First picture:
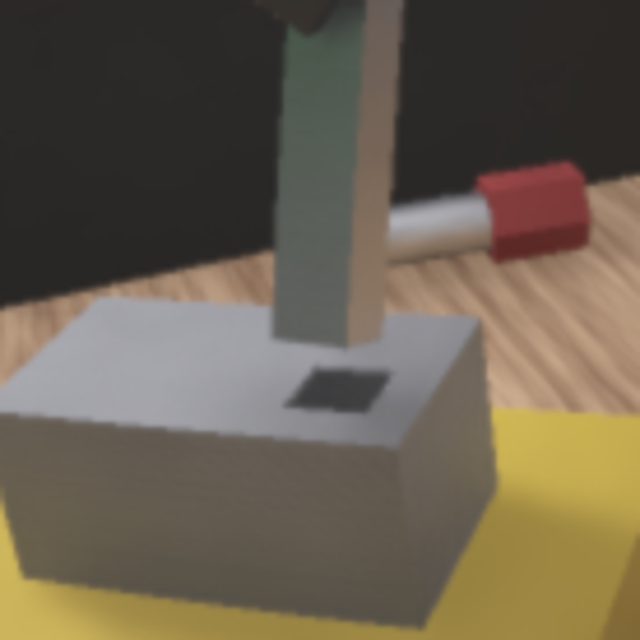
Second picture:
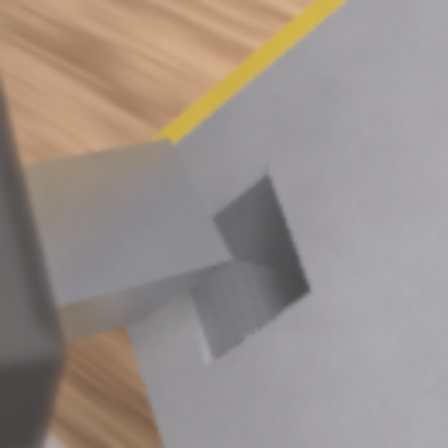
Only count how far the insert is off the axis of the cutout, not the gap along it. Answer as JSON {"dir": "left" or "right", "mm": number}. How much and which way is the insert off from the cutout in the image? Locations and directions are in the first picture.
{"dir": "left", "mm": 0.9}
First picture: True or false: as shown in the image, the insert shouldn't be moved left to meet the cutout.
True
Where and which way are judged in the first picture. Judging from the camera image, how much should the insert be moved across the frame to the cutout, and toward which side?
0.9 mm toward the right
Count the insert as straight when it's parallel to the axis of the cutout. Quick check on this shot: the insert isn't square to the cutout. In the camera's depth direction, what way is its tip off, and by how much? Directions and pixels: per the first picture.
Toward the camera, 16°
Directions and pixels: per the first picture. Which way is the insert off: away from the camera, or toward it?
toward
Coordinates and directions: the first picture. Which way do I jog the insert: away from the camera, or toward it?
away
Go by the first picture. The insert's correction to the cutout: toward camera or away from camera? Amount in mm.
Away from camera, 2.1 mm.
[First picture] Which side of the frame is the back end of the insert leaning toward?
Right
